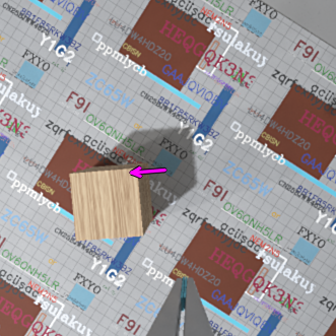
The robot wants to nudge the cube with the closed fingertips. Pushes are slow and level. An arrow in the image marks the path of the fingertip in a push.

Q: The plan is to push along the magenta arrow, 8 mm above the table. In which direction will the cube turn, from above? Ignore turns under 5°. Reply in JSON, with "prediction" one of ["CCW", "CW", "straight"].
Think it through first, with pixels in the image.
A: The push goes from [164, 170] to [132, 172].
In the image, it goes mostly left.
The center of mass is at [115, 198]. Projected to the push's height, it's at [120, 194].
The push's line passes above the center of mass.
Pushing left, above the center of mass, turns it counterclockwise.
Answer: {"prediction": "CCW"}
